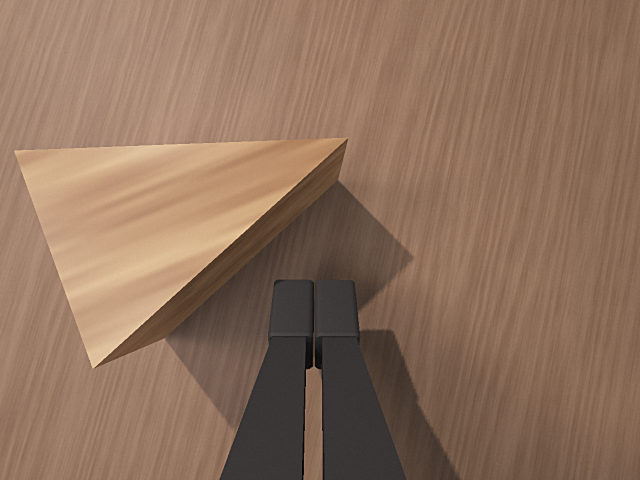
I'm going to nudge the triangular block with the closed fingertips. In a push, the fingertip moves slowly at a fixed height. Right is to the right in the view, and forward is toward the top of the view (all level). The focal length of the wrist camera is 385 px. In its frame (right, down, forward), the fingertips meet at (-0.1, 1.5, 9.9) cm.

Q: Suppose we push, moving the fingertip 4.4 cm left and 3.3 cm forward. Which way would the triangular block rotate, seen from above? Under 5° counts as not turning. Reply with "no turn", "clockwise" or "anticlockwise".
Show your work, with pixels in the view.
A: The push goes from (314, 297) to (146, 169).
In the view, it goes mostly left.
The center of mass is at (183, 227).
The push's line passes above the center of mass.
Pushing left, above the center of mass, turns it counterclockwise.
Answer: anticlockwise
